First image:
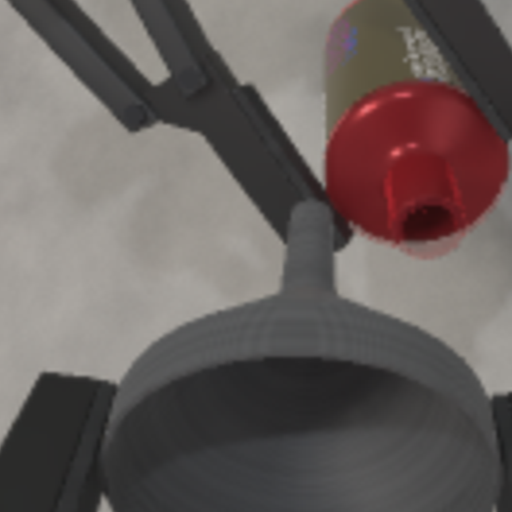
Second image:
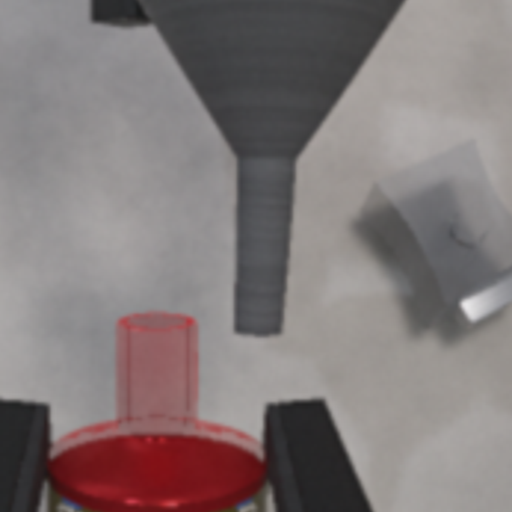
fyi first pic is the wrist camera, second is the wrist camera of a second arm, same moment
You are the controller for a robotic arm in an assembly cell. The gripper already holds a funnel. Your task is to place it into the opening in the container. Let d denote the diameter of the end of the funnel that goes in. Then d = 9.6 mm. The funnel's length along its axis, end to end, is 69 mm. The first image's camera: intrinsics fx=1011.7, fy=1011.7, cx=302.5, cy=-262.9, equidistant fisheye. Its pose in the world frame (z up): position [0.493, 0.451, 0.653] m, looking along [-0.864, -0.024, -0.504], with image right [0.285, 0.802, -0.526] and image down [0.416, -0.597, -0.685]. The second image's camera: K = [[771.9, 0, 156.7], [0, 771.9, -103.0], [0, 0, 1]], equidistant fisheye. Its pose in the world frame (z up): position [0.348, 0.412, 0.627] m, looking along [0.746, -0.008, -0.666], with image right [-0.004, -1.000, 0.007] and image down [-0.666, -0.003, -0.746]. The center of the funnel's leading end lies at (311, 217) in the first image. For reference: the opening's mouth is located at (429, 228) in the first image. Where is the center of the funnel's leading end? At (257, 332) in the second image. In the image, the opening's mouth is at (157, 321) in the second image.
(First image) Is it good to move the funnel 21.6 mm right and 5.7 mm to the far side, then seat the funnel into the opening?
Not yet. Swing the funnel's rear end 5.4° to the near side, pivoting on its tip. Then make that move, and guide it straight in.
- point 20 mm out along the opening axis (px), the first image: (440, 282)
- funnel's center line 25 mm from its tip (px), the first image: (308, 297)
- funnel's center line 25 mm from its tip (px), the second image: (265, 178)
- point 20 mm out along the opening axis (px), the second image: (157, 212)
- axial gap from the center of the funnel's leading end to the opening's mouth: 1.6 mm
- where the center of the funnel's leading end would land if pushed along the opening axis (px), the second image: (257, 342)
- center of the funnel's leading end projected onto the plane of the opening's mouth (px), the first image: (311, 213)
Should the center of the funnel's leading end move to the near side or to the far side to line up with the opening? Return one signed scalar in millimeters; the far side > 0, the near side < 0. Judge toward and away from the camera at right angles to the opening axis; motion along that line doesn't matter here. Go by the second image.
15.0
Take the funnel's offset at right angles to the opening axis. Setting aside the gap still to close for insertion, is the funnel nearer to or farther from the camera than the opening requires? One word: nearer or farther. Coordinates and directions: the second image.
nearer
